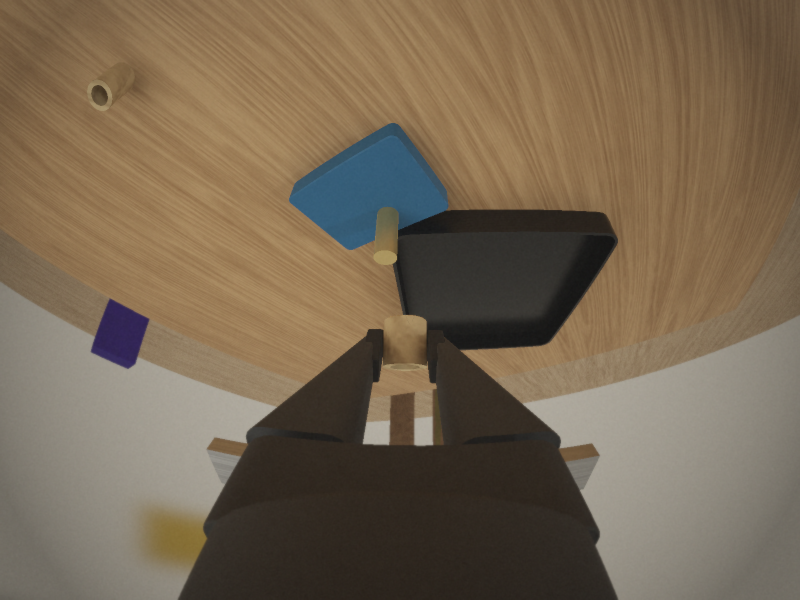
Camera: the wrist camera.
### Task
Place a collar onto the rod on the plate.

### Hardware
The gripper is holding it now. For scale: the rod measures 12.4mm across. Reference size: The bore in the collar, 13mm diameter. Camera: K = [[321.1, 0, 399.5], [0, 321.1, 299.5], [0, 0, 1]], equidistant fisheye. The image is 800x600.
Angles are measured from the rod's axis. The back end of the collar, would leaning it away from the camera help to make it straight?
No
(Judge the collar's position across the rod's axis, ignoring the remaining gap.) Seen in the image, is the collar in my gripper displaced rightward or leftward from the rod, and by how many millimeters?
Rightward, 10.8 mm
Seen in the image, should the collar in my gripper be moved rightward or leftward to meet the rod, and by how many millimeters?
Leftward, 10.8 mm
